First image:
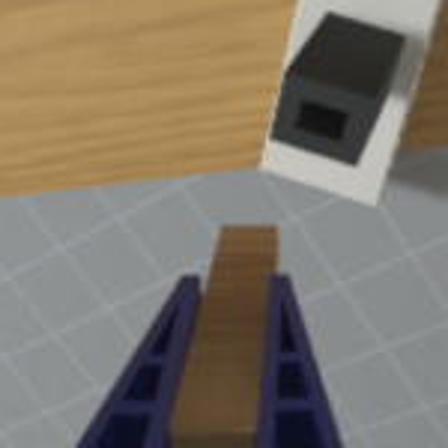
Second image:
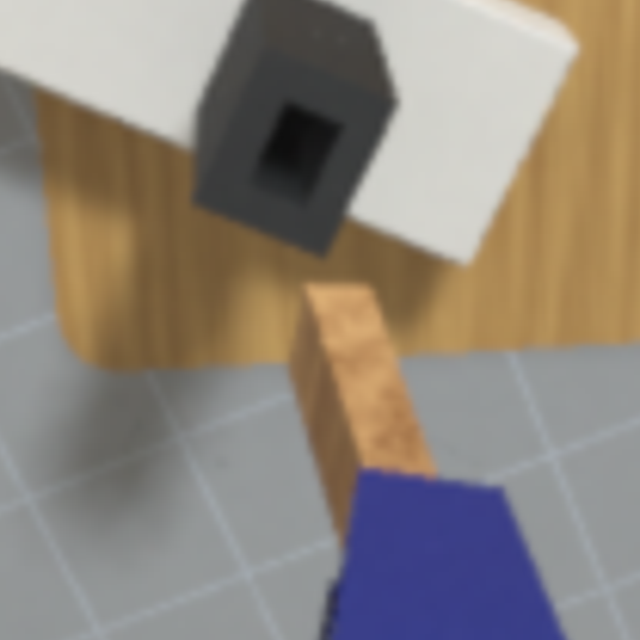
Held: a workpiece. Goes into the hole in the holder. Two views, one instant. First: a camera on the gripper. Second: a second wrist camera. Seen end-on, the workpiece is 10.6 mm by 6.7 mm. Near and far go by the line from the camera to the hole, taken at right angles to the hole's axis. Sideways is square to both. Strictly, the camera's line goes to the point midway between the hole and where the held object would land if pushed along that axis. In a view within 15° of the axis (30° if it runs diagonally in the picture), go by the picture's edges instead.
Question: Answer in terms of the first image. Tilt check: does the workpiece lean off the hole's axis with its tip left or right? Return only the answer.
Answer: Left
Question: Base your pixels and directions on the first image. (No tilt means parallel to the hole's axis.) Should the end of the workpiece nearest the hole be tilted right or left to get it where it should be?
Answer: right
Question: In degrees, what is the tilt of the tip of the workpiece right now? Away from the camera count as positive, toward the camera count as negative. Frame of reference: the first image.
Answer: +16°
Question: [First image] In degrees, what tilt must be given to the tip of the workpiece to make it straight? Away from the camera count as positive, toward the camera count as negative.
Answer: -16°
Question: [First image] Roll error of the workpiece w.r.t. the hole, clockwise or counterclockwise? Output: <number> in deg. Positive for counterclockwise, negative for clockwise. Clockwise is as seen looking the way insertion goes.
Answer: 16
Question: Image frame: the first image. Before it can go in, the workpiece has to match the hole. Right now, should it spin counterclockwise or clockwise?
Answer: clockwise
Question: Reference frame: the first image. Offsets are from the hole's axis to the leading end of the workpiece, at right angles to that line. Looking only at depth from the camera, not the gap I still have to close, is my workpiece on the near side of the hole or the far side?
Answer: It's on the near side.
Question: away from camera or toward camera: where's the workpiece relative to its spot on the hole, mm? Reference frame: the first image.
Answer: toward camera, 1.3 mm
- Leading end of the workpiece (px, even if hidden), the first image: [250, 241]
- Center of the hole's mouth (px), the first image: [320, 120]
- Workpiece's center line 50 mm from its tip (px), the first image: [229, 364]
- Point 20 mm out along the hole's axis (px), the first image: [300, 157]
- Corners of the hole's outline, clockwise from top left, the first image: [300, 97], [349, 113], [340, 142], [293, 127]
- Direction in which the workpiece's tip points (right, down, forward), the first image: [-0.01, -0.29, 0.96]
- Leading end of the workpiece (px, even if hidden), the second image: [327, 325]
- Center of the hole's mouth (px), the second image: [295, 154]
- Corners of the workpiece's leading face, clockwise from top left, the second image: [308, 285], [363, 288], [344, 364], [291, 362]
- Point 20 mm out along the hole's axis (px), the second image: [301, 203]
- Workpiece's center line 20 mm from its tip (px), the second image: [367, 450]
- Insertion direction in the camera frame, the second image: [-0.05, -0.42, 0.91]
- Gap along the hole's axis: 5.87 cm
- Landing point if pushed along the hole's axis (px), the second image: [304, 158]
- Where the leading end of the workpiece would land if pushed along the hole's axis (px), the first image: [322, 115]
